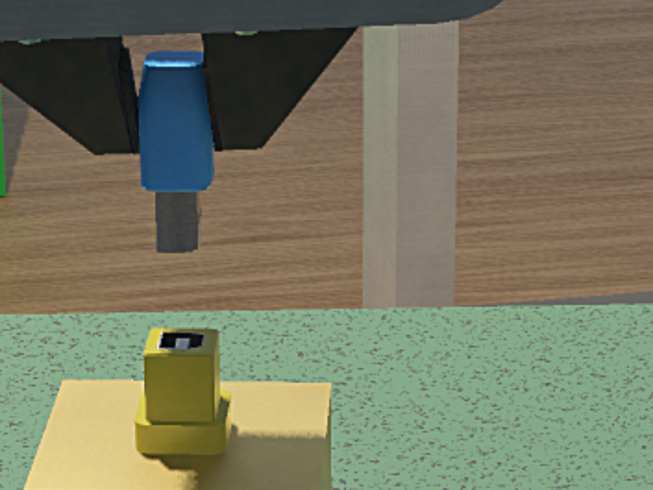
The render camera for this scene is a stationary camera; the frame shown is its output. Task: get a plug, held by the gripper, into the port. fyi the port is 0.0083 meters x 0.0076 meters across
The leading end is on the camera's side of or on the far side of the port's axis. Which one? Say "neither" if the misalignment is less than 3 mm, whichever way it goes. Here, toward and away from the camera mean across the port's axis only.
neither
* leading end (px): (179, 246)
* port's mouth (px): (181, 340)
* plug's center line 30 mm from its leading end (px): (175, 83)
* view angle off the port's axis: 69°
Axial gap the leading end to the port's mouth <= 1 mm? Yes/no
no
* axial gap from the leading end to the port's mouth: 18.1 mm
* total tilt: 0°
